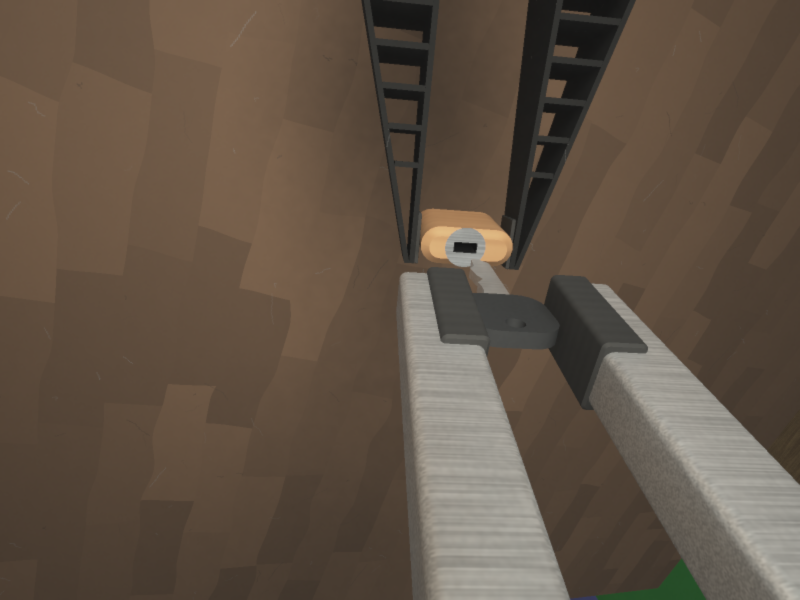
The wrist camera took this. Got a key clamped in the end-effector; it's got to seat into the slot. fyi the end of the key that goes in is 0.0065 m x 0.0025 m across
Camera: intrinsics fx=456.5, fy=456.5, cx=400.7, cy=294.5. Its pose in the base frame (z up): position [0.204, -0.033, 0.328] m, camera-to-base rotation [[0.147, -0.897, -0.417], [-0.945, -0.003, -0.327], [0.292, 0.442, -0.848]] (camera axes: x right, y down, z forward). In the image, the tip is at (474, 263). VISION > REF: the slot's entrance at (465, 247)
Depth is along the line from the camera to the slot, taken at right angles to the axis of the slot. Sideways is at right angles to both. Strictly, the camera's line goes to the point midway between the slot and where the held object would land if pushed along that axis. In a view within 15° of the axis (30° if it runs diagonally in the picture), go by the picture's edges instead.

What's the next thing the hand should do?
It's lined up and straight, so slide it straight in.

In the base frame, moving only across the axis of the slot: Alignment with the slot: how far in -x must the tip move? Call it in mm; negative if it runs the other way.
0

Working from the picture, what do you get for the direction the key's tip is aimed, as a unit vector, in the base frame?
[-0.04, -0.25, -0.97]

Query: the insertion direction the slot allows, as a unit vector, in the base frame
[-0.04, -0.25, -0.97]

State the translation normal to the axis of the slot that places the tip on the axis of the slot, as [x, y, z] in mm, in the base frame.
[0.0, -0.2, 0.0]

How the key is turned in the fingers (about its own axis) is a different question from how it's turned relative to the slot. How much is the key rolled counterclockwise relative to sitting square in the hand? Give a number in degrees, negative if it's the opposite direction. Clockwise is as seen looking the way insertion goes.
0

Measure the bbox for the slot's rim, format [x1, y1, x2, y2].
[452, 241, 477, 253]

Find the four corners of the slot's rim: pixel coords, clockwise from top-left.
(454, 241), (477, 243), (476, 253), (452, 252)

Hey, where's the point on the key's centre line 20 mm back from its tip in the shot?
(490, 291)

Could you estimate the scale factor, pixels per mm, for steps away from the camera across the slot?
3.1

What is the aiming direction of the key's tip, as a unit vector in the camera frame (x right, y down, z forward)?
[-0.05, -0.39, 0.92]

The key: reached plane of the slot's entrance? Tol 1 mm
No

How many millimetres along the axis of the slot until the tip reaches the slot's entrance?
15 mm

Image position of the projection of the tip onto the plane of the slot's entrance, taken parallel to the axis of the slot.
(464, 247)

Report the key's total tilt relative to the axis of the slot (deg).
0
